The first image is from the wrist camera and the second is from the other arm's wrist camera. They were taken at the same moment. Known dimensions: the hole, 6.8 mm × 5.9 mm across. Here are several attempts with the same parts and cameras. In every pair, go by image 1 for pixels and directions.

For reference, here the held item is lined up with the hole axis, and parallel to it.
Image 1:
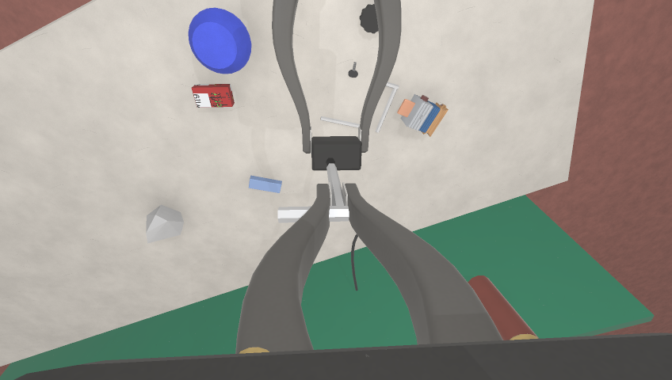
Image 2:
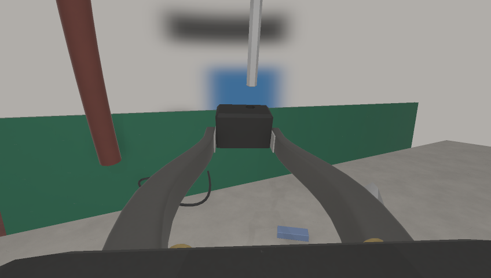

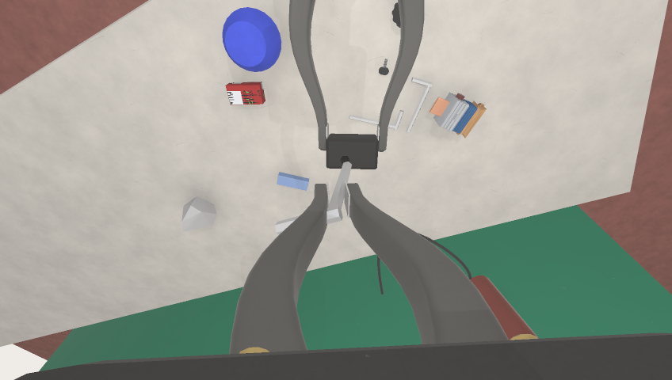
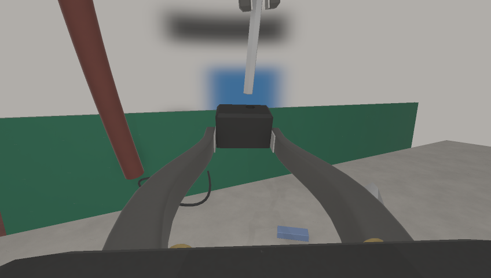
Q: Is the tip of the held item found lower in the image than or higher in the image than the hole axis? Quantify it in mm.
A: 1.6 mm lower
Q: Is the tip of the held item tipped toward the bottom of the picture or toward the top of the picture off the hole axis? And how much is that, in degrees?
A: 1 degree up
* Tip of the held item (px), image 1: (347, 165)
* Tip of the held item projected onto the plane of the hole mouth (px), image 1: (347, 162)
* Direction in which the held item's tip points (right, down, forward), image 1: [0.12, -0.35, 0.93]

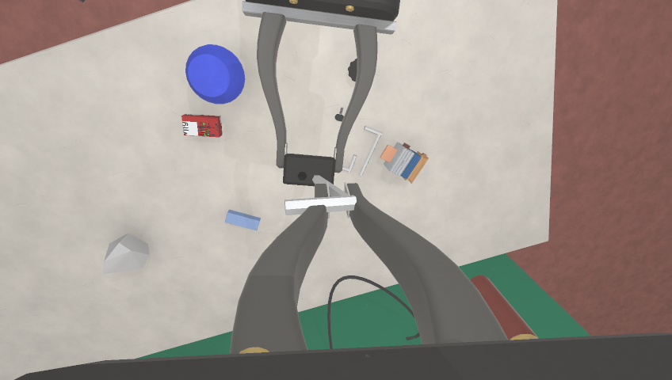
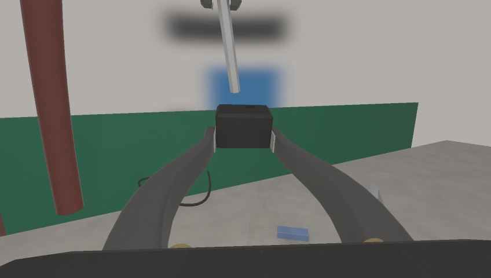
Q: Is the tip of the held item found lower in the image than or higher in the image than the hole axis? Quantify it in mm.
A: 1.4 mm lower
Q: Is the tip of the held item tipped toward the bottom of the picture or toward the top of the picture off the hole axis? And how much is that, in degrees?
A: 2 degrees up
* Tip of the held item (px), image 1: (316, 179)
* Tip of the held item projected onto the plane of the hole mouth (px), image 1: (316, 178)
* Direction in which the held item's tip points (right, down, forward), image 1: [-0.23, -0.16, 0.96]

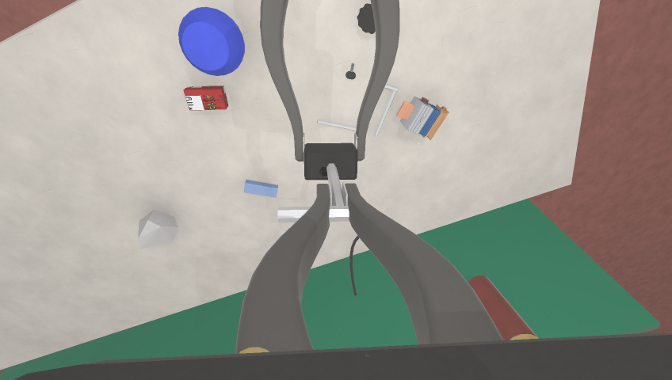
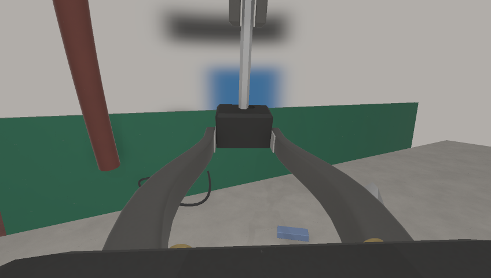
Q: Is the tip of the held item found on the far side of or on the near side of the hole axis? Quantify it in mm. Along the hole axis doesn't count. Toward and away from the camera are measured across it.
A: 2.0 mm to the near side
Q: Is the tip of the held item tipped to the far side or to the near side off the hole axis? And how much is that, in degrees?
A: 0 degrees
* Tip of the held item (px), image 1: (331, 167)
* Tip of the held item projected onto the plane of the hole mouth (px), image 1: (331, 167)
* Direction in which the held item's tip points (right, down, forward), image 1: [-0.06, -0.33, 0.94]

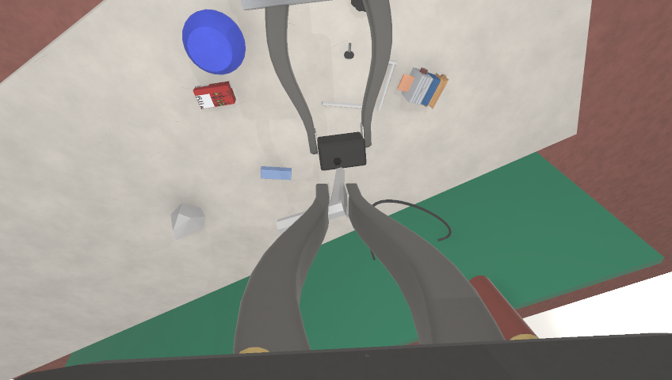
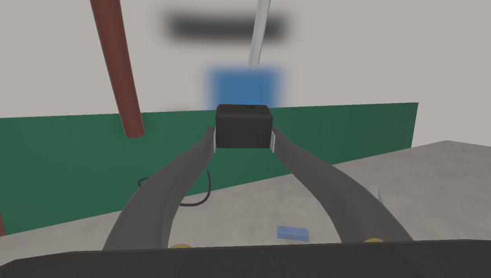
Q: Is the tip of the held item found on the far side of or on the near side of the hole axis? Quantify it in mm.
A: 2.6 mm to the near side
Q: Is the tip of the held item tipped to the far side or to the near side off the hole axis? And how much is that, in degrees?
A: 11 degrees to the far side
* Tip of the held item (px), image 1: (340, 171)
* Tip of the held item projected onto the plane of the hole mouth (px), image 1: (336, 158)
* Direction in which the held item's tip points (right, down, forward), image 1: [0.04, -0.27, 0.96]

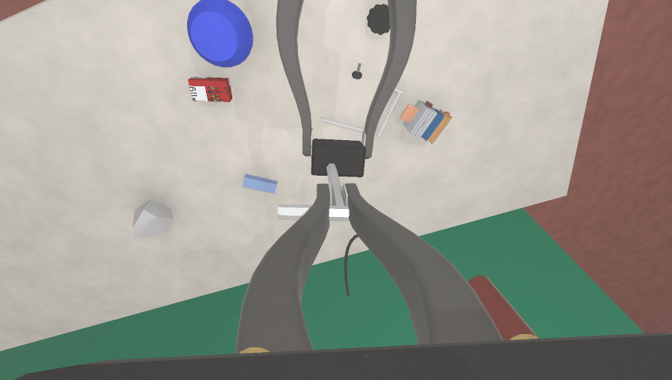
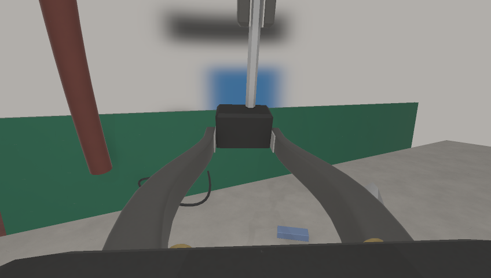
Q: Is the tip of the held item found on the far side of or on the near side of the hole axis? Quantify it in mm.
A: 0.0 mm
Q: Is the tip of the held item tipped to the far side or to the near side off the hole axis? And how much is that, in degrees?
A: 0 degrees
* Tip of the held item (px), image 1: (331, 167)
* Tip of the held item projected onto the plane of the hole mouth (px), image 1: (331, 167)
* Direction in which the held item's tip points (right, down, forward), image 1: [-0.06, -0.33, 0.94]
